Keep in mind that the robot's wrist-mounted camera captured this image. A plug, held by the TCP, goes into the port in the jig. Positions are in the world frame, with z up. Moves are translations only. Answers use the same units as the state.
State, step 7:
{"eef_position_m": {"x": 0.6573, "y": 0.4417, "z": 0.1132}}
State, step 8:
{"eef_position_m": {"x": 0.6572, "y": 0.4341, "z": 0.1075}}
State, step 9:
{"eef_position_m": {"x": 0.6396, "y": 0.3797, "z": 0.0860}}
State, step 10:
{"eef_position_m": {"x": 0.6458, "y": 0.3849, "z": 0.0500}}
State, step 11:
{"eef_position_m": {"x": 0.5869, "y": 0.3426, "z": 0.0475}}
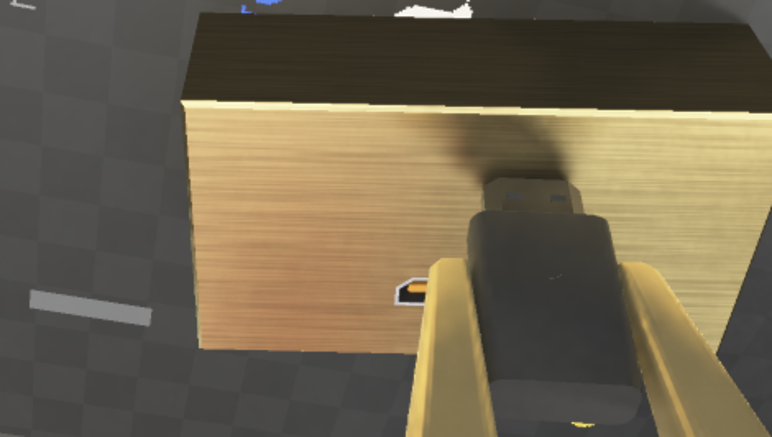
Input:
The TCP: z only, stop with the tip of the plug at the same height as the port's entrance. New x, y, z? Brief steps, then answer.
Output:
Now at {"x": 0.5869, "y": 0.3426, "z": 0.0475}
Move by {"x": 0.0000, "y": 0.0000, "z": -0.0020}
x: 0.5869 + 0.0000 = 0.5869
y: 0.3426 + 0.0000 = 0.3426
z: 0.0475 - 0.0020 = 0.0455
Final answer: {"x": 0.5869, "y": 0.3426, "z": 0.0455}
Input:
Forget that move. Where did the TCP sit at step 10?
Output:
{"x": 0.6458, "y": 0.3849, "z": 0.0500}
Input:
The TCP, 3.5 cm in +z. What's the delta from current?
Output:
{"x": 0.0000, "y": 0.0000, "z": 0.0350}
